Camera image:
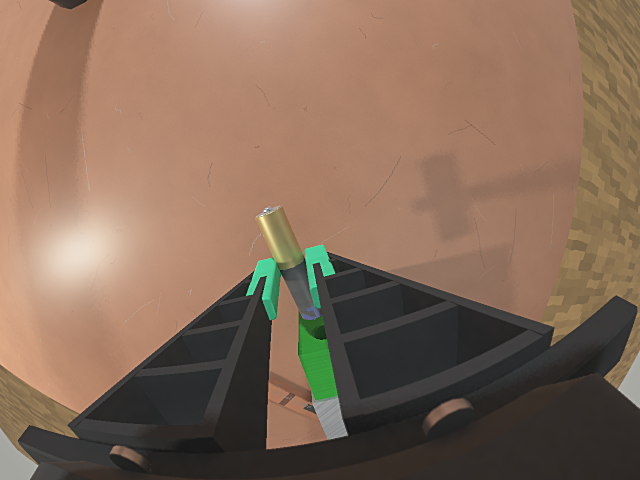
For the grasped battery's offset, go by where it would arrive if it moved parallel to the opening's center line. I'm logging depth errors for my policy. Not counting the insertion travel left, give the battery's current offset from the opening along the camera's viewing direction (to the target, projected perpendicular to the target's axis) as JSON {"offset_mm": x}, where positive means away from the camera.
{"offset_mm": -3.9}
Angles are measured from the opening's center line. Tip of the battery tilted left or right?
Right
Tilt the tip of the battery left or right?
Left
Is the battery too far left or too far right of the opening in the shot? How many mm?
Left, 2.3 mm
